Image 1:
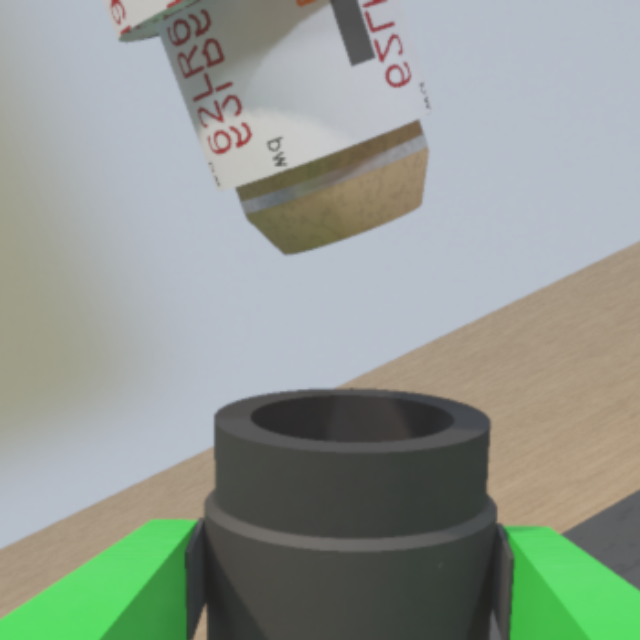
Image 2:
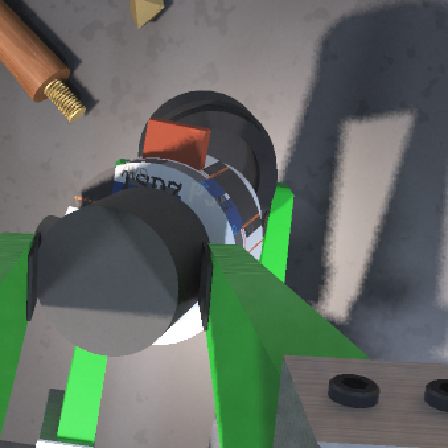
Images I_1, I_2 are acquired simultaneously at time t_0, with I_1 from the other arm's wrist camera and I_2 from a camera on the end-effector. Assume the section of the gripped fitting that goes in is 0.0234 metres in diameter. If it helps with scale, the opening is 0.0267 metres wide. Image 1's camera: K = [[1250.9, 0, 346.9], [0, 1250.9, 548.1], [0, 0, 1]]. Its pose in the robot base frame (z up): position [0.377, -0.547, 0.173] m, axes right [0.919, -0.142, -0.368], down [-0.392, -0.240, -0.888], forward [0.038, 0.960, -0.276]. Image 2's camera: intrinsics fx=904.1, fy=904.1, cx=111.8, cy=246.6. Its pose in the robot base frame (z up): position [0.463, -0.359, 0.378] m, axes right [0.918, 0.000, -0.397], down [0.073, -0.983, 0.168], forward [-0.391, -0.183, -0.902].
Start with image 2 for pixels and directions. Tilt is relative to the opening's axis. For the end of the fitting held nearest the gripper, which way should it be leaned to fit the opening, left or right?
right
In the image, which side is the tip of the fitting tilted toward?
Right
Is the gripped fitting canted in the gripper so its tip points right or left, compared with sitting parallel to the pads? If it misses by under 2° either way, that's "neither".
right
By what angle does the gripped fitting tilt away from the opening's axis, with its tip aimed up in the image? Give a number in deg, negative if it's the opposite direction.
-2
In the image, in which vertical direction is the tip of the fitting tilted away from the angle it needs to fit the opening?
Down
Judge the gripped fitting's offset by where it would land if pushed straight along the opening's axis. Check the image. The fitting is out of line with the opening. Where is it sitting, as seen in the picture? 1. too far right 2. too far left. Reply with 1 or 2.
2
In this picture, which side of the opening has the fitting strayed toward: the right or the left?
It has strayed toward the left.
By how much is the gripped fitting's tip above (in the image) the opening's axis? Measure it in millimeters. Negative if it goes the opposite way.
-3
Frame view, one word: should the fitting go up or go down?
up
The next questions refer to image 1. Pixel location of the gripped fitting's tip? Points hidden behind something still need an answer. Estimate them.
(352, 229)
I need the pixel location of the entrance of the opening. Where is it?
(352, 417)
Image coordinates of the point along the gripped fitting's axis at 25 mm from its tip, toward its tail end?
(280, 19)
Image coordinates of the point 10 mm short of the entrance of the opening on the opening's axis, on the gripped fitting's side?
(353, 340)
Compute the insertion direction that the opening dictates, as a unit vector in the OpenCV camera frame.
[-0.02, 0.94, 0.33]
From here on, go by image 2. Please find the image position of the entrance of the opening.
(210, 177)
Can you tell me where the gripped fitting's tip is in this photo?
(214, 209)
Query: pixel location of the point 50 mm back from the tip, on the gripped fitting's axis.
(146, 254)
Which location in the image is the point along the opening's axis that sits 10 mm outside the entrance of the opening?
(213, 185)
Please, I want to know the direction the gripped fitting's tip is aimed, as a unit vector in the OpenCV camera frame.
[0.37, -0.22, 0.90]
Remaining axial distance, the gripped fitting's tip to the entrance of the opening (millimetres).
24 mm
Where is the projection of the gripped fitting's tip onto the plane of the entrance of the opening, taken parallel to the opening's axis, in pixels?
(207, 188)
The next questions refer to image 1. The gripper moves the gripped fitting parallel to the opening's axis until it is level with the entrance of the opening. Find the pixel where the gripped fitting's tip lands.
(348, 422)
